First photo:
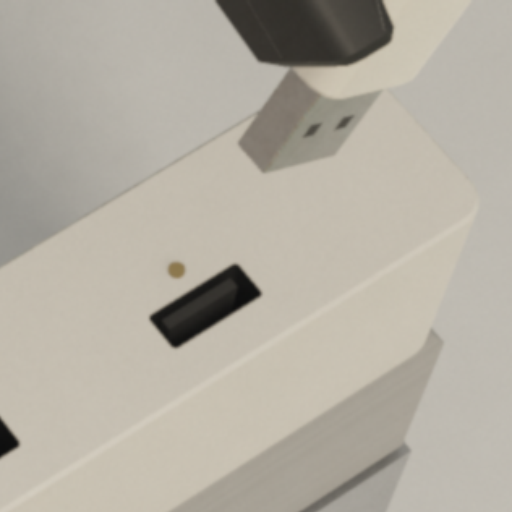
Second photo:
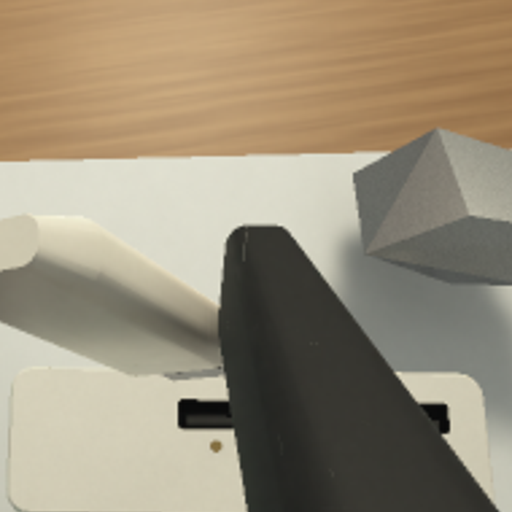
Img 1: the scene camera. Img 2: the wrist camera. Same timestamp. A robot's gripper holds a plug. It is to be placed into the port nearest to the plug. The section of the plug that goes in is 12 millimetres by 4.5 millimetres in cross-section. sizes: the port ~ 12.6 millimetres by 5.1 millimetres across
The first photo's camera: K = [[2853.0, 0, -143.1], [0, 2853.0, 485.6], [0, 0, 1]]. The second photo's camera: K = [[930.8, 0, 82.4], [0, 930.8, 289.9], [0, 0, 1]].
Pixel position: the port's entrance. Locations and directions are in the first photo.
[205, 305]
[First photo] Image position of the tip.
[285, 150]
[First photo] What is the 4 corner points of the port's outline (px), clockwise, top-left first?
[146, 316], [236, 261], [264, 294], [174, 350]
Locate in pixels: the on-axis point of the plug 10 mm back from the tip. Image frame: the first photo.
[336, 79]
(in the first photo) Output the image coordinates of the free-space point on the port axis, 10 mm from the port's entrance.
[216, 261]
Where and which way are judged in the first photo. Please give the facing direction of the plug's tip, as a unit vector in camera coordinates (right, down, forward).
[-0.41, 0.63, 0.66]
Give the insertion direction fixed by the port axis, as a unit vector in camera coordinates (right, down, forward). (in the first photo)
[-0.01, 0.43, 0.90]
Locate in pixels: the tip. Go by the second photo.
[211, 361]
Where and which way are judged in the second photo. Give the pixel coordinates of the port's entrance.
[215, 414]
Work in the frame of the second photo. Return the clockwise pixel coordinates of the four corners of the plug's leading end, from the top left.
[172, 350], [251, 341], [253, 373], [172, 381]
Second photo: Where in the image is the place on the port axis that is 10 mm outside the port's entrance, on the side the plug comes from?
[222, 403]
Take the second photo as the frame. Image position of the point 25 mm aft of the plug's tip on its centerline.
[128, 318]
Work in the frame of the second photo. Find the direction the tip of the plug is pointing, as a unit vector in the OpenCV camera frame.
[0.50, 0.27, 0.82]
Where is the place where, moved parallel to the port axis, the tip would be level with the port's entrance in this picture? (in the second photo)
[190, 403]
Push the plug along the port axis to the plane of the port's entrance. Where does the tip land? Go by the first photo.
[245, 298]
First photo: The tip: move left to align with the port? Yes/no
yes
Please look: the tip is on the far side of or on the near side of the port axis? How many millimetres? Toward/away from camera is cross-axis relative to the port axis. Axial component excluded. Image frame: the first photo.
2.1 mm to the far side
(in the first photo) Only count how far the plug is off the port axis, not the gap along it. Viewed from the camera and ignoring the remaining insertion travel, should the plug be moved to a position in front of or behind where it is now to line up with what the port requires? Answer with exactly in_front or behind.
in_front
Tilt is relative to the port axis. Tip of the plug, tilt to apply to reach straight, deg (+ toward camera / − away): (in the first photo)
-24°
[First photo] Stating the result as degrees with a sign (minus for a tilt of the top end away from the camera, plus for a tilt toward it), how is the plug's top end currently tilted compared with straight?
-24°
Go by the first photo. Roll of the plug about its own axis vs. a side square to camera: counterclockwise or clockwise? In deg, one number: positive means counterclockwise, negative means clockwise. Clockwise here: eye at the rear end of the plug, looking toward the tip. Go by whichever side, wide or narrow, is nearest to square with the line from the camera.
-24
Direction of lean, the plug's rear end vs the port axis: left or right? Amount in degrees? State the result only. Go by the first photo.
18° right
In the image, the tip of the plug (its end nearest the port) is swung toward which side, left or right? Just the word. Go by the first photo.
left
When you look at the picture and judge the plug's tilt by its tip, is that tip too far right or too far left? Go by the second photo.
The tip is too far right.
